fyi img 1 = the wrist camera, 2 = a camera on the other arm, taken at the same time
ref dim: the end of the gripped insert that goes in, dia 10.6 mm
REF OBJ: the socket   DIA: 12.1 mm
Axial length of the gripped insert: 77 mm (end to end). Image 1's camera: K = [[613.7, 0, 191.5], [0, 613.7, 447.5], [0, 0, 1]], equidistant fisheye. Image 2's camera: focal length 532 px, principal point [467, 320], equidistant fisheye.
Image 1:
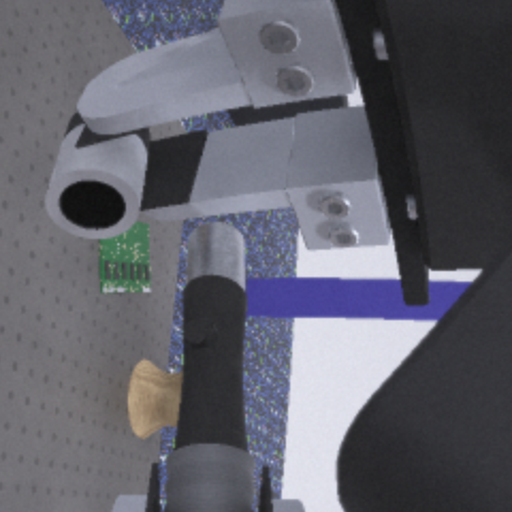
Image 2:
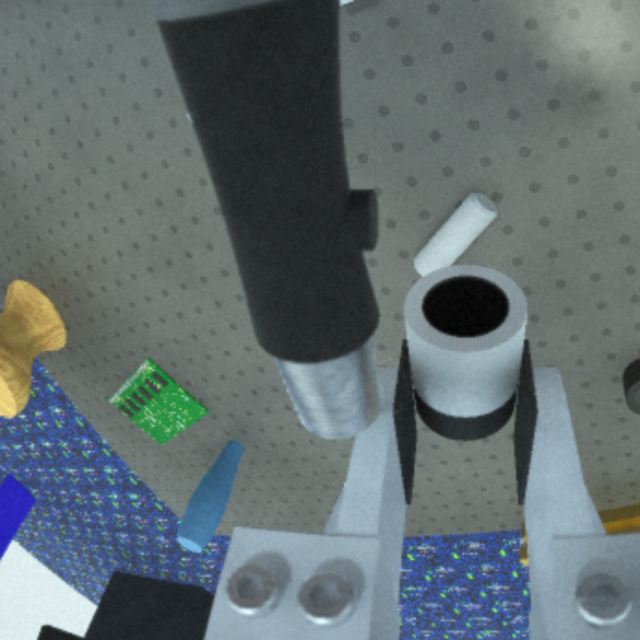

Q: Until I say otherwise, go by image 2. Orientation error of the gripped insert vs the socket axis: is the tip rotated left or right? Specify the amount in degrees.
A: 0 degrees
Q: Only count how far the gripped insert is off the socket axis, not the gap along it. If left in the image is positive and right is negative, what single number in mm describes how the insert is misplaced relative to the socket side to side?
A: +17.9 mm
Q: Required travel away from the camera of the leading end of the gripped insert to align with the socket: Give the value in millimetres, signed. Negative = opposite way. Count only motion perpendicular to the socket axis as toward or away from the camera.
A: 16.2
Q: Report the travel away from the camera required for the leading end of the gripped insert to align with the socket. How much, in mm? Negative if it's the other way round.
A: 16.2
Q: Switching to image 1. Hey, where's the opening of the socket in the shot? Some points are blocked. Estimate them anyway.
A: [92, 205]
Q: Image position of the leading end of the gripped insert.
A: [216, 241]
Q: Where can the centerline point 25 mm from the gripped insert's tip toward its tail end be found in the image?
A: [213, 346]
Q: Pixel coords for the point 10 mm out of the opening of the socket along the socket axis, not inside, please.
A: [84, 243]
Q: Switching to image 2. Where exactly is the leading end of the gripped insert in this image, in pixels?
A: [340, 403]
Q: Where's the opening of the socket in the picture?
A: [465, 304]
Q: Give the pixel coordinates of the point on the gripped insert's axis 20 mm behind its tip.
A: [304, 279]
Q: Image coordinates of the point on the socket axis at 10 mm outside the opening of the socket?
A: [466, 250]
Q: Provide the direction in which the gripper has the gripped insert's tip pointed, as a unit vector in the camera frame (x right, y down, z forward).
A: [-0.01, 0.69, 0.73]
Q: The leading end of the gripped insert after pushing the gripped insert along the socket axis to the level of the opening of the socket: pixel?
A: [343, 413]
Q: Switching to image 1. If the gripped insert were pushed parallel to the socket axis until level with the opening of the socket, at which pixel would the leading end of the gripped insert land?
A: [216, 233]
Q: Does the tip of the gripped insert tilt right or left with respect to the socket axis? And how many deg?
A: 0 degrees
